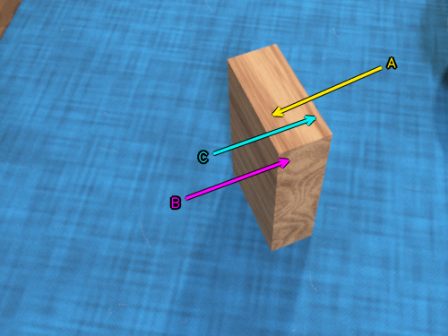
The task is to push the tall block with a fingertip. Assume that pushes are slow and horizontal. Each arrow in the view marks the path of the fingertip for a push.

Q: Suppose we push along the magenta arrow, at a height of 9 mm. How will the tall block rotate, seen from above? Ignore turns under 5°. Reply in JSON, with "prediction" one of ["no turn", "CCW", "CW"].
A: {"prediction": "CW"}
